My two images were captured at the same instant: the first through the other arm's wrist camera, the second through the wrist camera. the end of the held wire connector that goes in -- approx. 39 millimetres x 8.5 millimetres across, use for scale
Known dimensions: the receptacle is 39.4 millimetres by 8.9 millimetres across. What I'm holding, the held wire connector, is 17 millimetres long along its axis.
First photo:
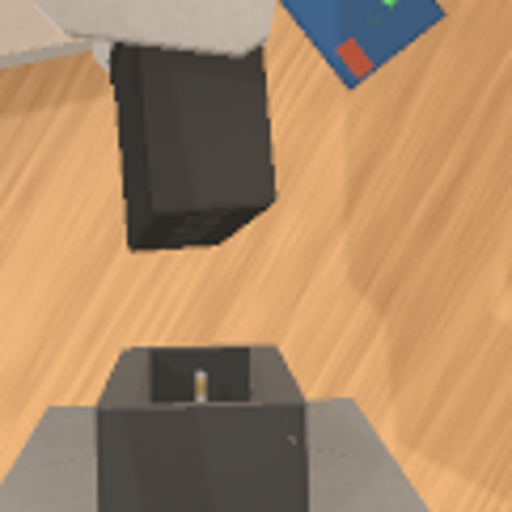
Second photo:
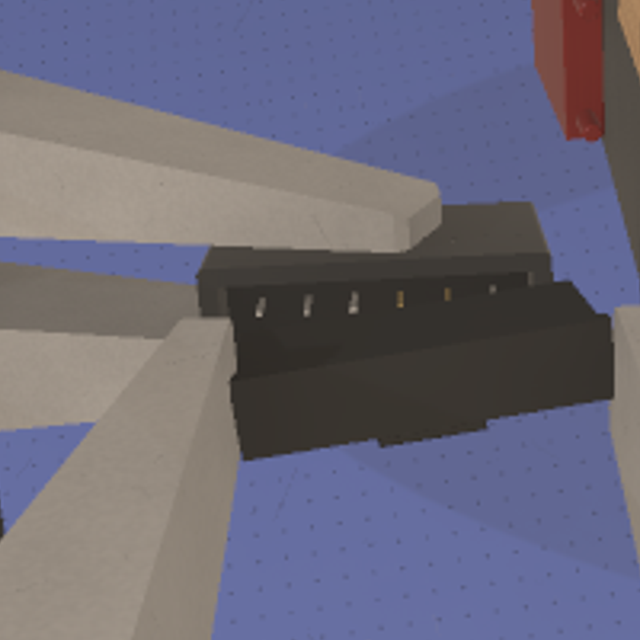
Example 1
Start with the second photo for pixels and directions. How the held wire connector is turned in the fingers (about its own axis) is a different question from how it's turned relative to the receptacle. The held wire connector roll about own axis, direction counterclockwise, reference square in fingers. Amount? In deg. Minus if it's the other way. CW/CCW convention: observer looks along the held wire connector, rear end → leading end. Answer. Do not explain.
6.4
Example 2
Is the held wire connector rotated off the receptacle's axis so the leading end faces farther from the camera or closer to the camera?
Farther
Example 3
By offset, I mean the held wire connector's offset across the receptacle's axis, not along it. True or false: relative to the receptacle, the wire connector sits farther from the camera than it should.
False
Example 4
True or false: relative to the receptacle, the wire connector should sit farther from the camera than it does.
True
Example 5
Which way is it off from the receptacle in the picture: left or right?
Right
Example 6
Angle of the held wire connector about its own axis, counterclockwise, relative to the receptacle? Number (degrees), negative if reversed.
5.0
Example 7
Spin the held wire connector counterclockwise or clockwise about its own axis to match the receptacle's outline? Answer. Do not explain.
Clockwise
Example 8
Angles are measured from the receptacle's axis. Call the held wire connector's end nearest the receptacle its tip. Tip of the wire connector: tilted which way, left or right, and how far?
5.1° to the left
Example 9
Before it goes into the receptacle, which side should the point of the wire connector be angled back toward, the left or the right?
It should be angled back toward the right.
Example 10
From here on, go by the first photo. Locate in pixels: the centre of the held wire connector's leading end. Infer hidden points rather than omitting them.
(192, 232)
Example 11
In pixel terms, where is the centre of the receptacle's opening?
(200, 371)
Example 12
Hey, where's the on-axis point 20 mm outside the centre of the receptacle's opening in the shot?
(193, 110)
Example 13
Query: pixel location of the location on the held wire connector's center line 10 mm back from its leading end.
(181, 106)
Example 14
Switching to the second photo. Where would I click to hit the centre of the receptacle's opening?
(376, 313)
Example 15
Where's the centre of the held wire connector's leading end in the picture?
(410, 340)
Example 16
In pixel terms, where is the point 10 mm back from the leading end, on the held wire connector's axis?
(419, 367)
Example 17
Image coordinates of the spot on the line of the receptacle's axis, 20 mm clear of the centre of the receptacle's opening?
(372, 375)
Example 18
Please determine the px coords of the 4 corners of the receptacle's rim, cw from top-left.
(216, 287), (532, 271), (534, 338), (223, 353)
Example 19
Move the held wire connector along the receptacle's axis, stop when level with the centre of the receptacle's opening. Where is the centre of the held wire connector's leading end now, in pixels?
(410, 309)
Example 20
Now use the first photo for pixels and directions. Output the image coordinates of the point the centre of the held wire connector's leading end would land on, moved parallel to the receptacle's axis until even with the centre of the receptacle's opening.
(196, 366)
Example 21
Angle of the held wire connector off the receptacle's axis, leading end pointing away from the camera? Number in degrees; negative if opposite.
-5.4
